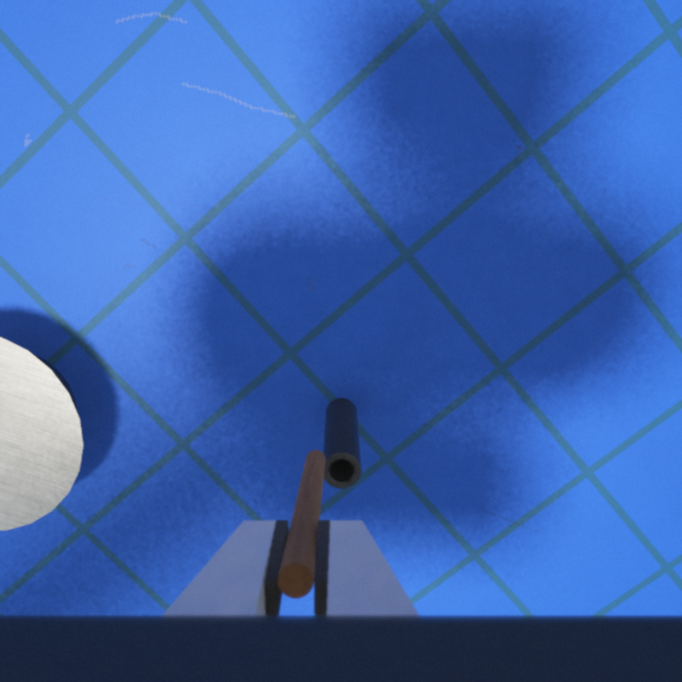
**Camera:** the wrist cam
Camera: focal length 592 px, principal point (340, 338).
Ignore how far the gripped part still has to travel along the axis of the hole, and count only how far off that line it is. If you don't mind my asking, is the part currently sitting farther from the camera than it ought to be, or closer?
closer

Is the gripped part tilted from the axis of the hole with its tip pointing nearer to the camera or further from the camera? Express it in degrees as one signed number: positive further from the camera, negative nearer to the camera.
+12

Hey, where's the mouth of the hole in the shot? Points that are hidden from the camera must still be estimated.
(341, 471)

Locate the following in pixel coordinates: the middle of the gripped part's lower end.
(315, 459)

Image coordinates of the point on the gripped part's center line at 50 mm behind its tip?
(303, 535)

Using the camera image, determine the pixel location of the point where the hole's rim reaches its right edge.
(354, 472)

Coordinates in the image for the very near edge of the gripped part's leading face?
(316, 449)

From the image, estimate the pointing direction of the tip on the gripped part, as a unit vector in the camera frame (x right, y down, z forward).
[0.00, -0.03, 1.00]

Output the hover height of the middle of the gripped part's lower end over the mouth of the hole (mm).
1.5 mm

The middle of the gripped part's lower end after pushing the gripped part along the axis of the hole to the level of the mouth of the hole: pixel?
(315, 456)
